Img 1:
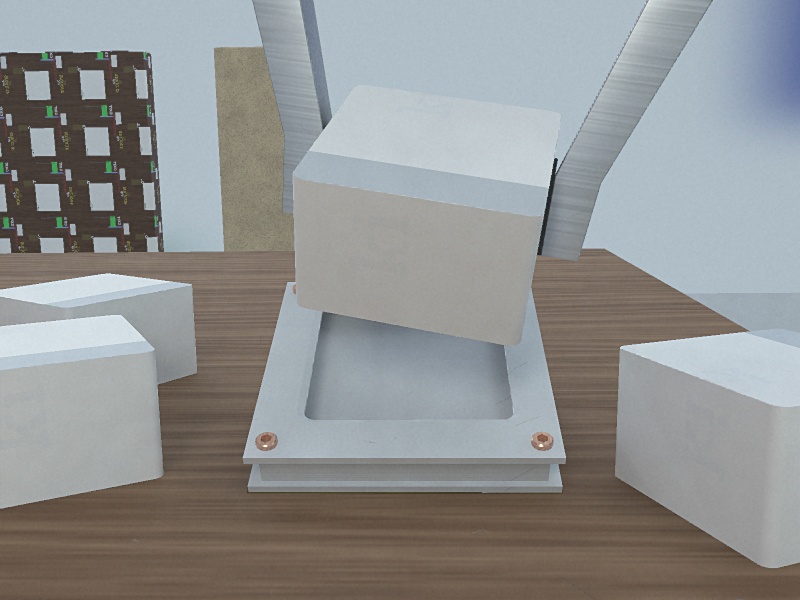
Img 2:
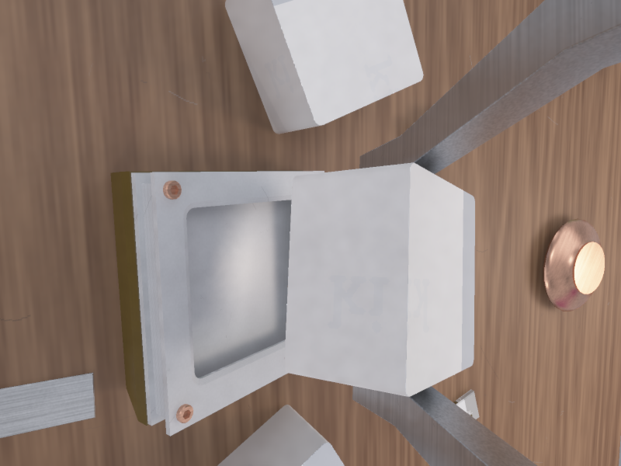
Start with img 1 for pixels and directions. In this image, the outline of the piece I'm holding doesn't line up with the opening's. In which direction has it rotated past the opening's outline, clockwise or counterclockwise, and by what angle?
Clockwise, 12°.

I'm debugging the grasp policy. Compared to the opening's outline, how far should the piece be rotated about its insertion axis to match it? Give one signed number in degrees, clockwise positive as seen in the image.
-12°

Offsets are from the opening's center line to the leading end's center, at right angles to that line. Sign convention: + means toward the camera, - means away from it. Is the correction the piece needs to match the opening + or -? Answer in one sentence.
The correction is -.

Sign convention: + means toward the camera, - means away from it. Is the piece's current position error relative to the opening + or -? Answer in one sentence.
The error is +.

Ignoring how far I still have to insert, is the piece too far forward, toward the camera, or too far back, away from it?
It's too far forward.

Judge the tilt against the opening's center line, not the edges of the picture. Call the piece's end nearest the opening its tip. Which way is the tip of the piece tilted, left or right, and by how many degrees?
Left, 4 degrees

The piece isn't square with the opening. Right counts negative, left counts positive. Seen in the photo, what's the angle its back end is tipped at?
-4°

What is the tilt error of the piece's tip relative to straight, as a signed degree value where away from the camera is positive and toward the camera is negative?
+3°

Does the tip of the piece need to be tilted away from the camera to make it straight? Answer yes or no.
no

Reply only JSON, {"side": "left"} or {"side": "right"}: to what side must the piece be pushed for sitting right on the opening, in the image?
{"side": "left"}

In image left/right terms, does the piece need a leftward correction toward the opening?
Yes

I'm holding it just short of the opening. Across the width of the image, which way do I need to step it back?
To the left.
